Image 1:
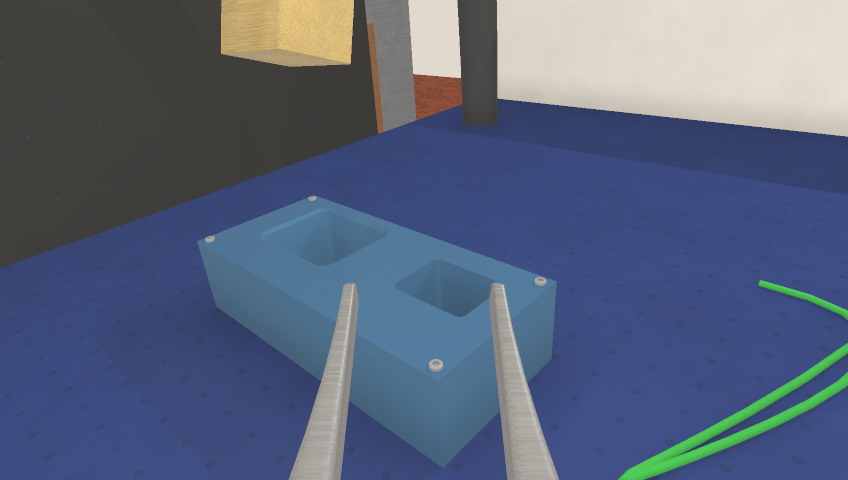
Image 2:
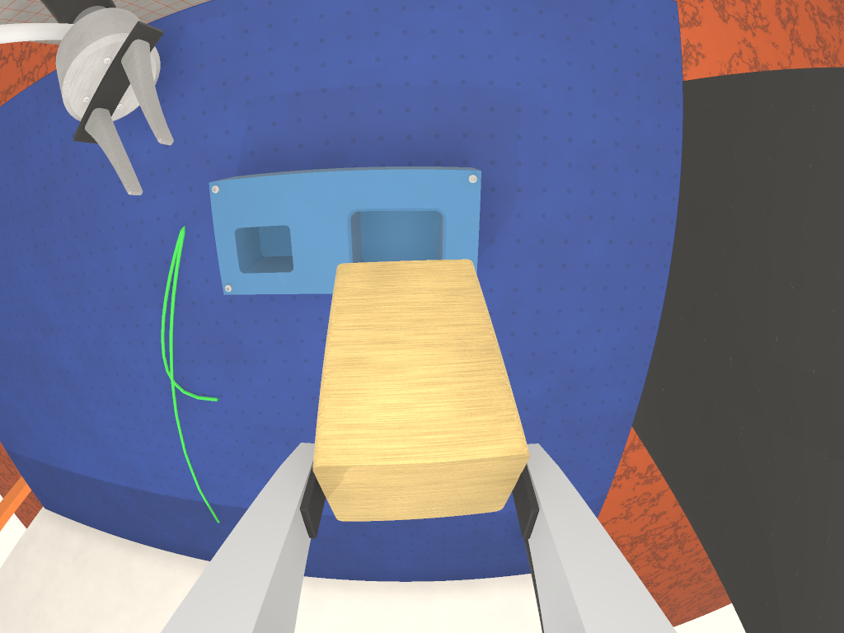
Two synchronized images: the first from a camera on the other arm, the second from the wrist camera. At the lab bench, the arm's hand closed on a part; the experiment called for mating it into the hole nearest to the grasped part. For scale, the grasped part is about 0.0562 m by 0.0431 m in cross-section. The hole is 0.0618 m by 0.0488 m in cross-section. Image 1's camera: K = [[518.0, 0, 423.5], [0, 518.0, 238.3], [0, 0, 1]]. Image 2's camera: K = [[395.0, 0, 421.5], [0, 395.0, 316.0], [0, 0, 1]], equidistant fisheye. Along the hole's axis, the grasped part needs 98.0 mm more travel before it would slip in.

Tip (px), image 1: (285, 58)
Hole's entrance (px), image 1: (324, 233)
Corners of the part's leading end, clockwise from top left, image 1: (218, 53), (279, 48), (352, 64), (290, 66)
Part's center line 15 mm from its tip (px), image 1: (286, 28)
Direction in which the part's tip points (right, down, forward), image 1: [-0.09, 0.98, 0.19]
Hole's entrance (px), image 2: (396, 247)
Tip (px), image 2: (405, 301)
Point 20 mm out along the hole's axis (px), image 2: (394, 254)
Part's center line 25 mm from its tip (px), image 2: (408, 342)
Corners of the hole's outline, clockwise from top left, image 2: (349, 212), (443, 211), (442, 281), (353, 281)
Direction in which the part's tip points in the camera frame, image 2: [-0.08, -0.66, 0.74]
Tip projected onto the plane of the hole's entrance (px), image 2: (411, 247)
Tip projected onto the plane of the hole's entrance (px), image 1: (314, 229)
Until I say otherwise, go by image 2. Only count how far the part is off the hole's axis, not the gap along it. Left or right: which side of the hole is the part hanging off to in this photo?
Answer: right
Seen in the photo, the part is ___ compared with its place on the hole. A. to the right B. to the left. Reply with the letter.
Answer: A
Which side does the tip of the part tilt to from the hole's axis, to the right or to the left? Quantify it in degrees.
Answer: 4 degrees left
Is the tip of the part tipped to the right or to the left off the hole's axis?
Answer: Left
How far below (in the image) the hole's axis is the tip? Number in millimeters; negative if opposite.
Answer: 0.2
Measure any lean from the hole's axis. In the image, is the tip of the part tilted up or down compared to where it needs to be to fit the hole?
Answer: up
